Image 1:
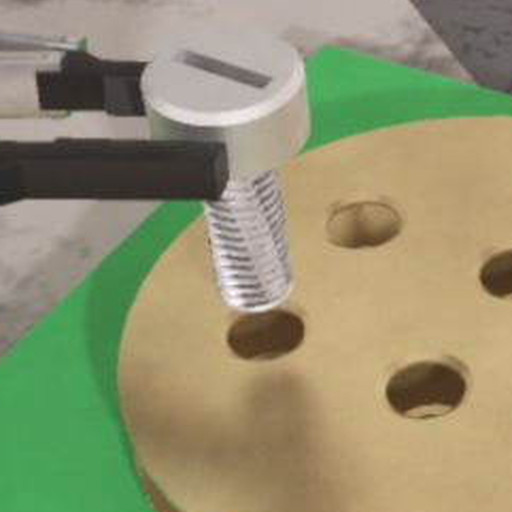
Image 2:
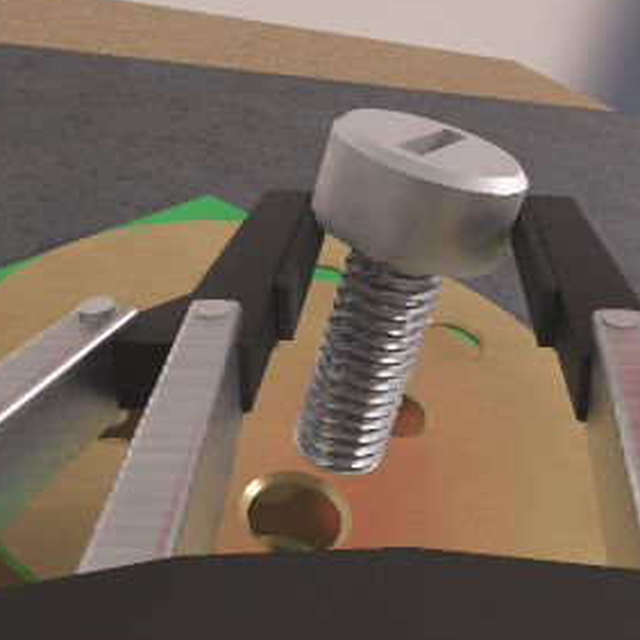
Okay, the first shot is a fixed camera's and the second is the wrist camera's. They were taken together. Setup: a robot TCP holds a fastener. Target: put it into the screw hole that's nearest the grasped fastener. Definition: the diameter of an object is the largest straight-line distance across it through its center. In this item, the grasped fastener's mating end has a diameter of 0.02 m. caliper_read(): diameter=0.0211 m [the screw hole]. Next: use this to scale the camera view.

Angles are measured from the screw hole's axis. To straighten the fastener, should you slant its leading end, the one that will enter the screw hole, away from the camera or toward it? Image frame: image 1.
toward
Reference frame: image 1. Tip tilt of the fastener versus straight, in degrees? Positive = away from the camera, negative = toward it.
+2°
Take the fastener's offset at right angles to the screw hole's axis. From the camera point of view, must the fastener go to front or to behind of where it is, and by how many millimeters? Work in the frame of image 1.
To behind, 4.5 mm
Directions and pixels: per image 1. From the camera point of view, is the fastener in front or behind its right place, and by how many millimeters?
In front, 4.5 mm
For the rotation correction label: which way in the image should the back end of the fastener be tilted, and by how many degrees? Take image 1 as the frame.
Left, 2°
